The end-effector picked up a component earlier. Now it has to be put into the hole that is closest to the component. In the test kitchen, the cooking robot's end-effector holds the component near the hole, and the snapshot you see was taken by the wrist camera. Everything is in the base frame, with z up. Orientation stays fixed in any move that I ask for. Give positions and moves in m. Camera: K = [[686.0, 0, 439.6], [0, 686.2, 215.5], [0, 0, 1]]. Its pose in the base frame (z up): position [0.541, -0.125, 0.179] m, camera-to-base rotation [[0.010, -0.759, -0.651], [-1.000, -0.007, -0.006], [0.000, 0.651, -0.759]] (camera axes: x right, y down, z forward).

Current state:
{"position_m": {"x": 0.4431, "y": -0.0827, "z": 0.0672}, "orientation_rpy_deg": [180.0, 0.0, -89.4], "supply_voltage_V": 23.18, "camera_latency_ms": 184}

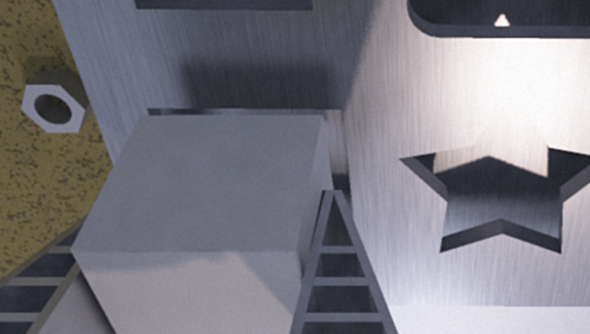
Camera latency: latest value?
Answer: 184 ms

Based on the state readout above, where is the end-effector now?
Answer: {"x": 0.4431, "y": -0.0827, "z": 0.0672}
